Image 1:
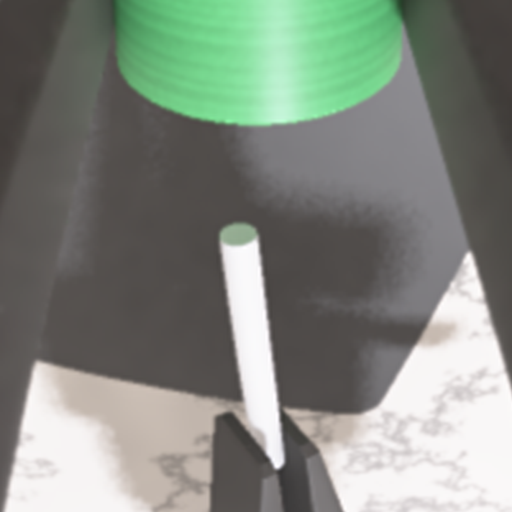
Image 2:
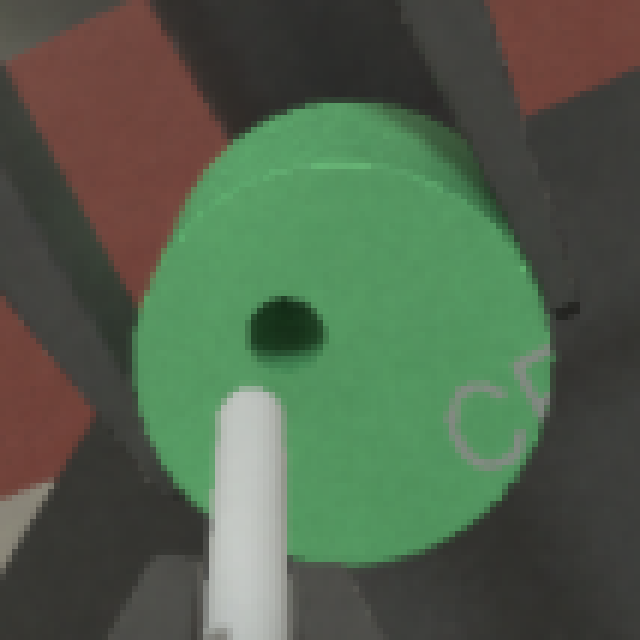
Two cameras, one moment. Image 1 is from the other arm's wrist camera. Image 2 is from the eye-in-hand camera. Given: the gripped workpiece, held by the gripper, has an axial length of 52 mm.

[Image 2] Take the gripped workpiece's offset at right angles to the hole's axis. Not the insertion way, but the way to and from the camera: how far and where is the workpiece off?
0.7 mm too close to the camera

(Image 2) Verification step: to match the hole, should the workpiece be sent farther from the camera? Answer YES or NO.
YES

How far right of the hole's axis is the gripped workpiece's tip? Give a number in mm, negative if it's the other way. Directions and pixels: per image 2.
-1.2

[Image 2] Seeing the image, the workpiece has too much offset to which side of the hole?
The left

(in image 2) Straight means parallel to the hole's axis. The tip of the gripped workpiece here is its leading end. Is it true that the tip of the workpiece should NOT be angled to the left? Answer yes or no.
yes

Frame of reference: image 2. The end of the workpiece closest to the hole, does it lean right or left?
It leans left.
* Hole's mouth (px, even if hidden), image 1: (235, 68)
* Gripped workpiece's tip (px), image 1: (238, 235)
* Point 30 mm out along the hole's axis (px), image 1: (243, 257)
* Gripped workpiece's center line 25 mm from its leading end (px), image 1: (254, 357)
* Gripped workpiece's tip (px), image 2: (251, 420)
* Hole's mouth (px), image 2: (286, 335)
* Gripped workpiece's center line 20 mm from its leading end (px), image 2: (249, 523)
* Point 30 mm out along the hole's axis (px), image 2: (261, 456)
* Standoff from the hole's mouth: 24.9 mm
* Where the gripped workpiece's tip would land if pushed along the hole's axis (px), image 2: (273, 324)
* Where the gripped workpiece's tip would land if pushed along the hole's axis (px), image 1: (231, 74)
